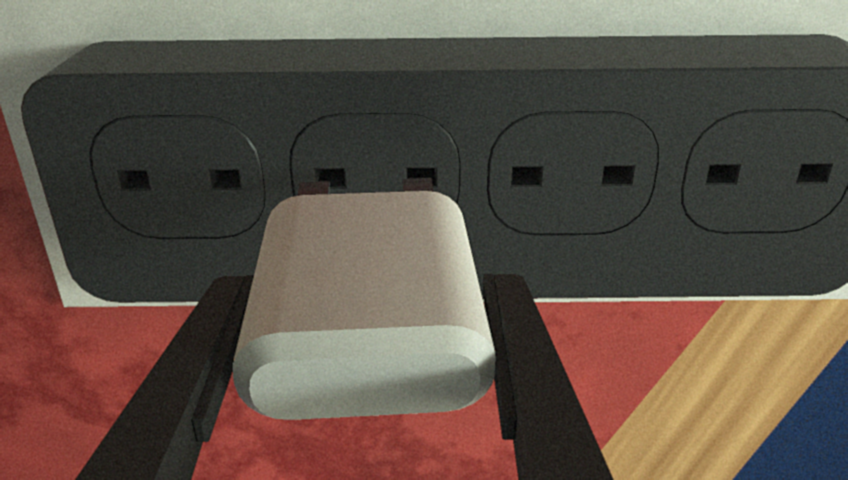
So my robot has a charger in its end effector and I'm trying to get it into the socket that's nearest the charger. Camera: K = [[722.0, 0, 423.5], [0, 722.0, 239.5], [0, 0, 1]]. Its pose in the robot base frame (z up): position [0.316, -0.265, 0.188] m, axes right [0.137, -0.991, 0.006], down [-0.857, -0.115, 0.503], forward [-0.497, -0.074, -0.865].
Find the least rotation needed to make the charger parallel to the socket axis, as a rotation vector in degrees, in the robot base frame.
[-4, 0, 0]

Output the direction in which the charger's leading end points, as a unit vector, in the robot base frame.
[0.00, 0.06, -1.00]

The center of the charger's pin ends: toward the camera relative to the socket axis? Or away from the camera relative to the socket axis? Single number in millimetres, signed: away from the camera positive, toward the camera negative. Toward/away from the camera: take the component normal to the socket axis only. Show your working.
Leading end at (366, 187), socket at (375, 178)
Gap along the axis ≈ 16.0 mm
Pushed straight in, it lands at (370, 157)
Its miss has a component of 19.5 px toward the camera
Scale that way ≈ 3.82 px/mm
Offset = 19.5 / 3.82 = 5.1 mm
So: -5.1

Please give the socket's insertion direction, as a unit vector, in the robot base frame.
[0.00, 0.00, -1.00]

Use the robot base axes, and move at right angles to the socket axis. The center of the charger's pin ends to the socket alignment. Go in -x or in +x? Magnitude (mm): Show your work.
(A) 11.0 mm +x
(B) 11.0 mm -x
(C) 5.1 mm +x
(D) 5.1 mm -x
Move right ≈ 1.8 mm, along [-0.02, -1.00, 0.00]
Move away from the camera ≈ 5.1 mm, along [-1.00, 0.02, 0.00]
x: 1.8 × -0.02 + 5.1 × -1.0 = -5.1 mm
So: D

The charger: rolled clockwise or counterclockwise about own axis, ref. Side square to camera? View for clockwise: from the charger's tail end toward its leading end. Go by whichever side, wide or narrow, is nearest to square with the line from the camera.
counterclockwise

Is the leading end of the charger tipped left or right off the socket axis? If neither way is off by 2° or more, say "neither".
left

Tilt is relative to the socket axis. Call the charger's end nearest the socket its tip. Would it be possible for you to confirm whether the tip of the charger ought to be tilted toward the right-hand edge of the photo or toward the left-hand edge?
It ought to be tilted toward the right-hand edge.

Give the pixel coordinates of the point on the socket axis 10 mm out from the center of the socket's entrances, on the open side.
(373, 196)

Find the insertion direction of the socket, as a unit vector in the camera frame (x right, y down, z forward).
[-0.01, -0.50, 0.86]

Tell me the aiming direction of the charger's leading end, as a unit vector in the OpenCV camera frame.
[-0.07, -0.51, 0.86]
